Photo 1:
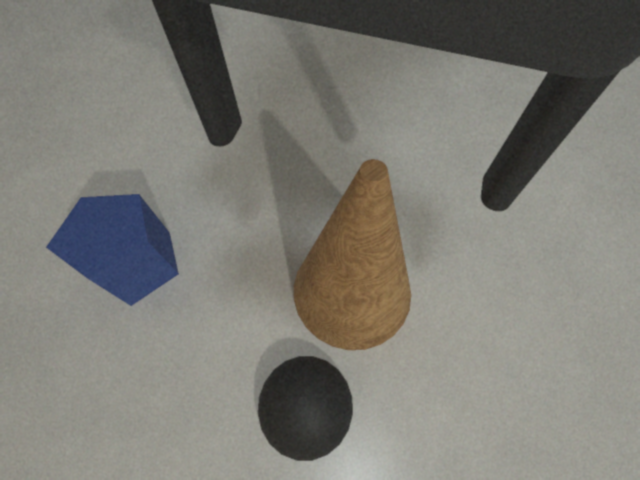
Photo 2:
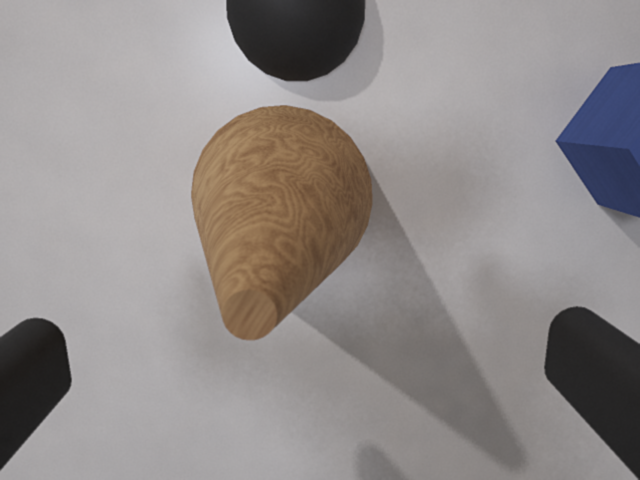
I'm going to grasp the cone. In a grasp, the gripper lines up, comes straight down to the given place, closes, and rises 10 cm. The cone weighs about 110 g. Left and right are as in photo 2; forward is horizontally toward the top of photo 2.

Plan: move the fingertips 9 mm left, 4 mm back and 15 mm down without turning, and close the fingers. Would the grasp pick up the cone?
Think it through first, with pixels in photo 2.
Open fingertips: (65, 340) and (476, 331)
Their height above the table: 84 mm
Way in: clear.
The fingers overlap it by 12 mm from their tips.
They only catch its edge, so the first finger pushes it aside.
Answer: No

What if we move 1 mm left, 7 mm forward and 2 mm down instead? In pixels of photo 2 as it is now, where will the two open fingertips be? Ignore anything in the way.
(64, 320) and (539, 310)

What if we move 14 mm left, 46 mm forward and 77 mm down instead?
(119, 120) and (410, 116)

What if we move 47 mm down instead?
(145, 280) and (469, 273)

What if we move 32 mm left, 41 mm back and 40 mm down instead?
(45, 416) and (365, 408)

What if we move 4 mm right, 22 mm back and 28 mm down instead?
(143, 380) and (499, 372)
